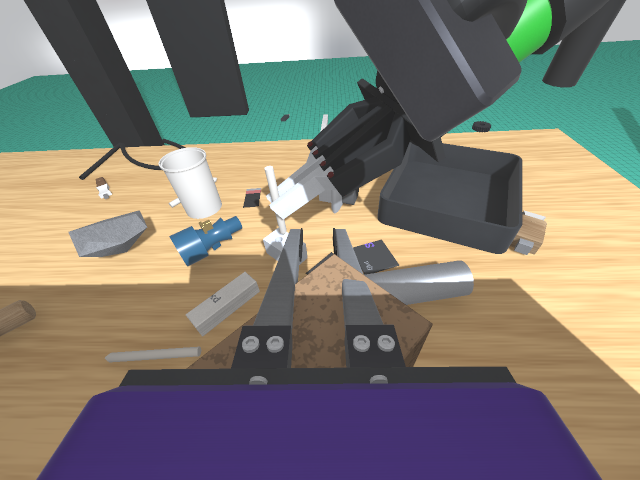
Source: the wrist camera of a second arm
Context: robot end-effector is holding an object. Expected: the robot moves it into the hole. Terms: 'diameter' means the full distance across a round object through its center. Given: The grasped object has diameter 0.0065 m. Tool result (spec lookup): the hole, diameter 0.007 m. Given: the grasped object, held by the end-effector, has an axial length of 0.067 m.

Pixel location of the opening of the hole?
(278, 239)

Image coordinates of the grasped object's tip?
(283, 234)

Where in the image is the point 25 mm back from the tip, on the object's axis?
(278, 212)

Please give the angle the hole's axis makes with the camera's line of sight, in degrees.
46

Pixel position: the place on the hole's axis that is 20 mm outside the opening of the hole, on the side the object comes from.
(274, 222)

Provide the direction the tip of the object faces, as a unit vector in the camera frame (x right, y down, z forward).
[0.07, 0.71, 0.70]

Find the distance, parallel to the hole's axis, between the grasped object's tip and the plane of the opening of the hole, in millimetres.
2.7 mm

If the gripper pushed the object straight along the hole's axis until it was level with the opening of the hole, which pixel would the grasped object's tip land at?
(284, 236)

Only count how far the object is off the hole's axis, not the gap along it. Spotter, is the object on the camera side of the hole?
No

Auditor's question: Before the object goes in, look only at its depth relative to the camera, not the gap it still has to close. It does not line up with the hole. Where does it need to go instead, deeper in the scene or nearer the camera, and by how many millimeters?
Nearer the camera, 2.7 mm
